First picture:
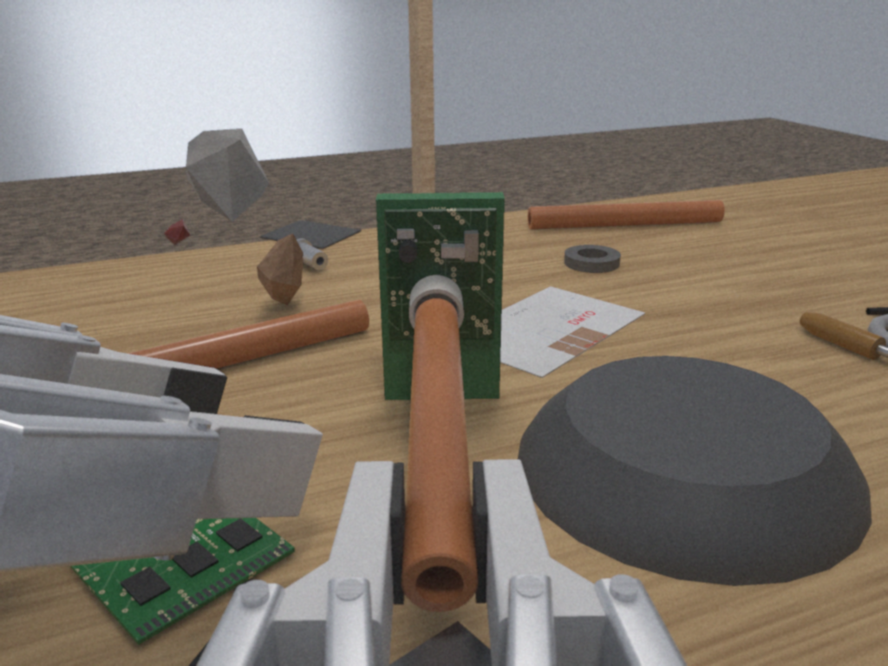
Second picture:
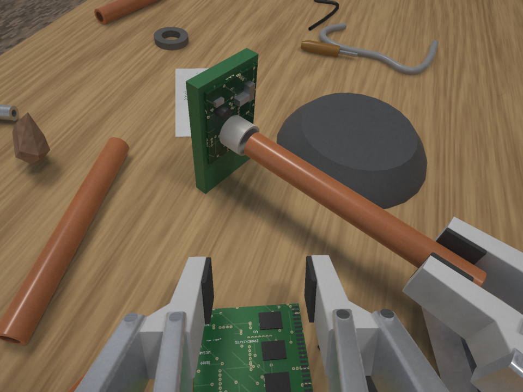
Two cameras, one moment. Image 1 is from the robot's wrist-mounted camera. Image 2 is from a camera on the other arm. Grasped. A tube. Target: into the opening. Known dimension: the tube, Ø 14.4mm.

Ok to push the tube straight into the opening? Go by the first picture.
Yes. It's lined up and straight, so guide it straight in.
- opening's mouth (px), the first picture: (436, 314)
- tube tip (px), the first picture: (436, 318)
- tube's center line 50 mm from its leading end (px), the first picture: (437, 389)
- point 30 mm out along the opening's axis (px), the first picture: (437, 353)
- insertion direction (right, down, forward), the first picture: [-0.02, -0.41, 0.91]
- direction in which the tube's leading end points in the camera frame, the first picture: [-0.01, -0.41, 0.91]
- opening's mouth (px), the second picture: (248, 141)
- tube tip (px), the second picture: (252, 143)
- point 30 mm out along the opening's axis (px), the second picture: (291, 168)
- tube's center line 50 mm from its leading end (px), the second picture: (328, 191)
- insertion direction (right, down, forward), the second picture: [-0.77, -0.53, 0.35]
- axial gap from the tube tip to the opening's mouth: 2.9 mm
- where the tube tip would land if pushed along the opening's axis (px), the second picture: (248, 141)
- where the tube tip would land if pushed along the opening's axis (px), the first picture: (436, 315)
